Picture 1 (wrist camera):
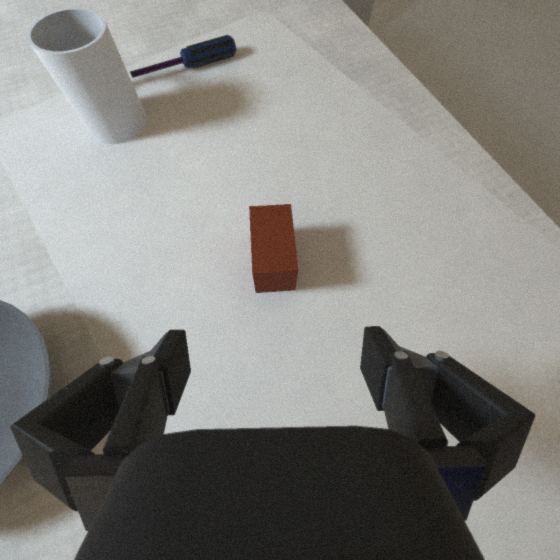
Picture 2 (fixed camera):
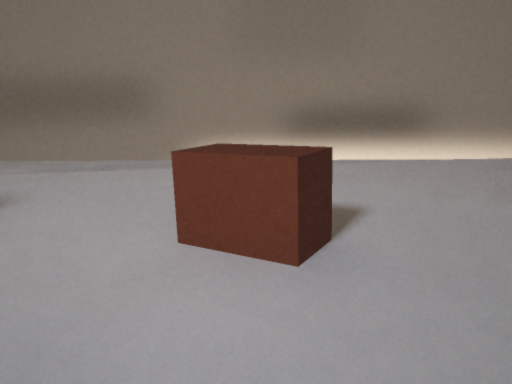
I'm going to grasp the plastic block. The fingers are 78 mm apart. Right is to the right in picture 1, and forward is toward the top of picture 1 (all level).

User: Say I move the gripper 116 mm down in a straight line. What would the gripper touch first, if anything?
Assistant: Nothing
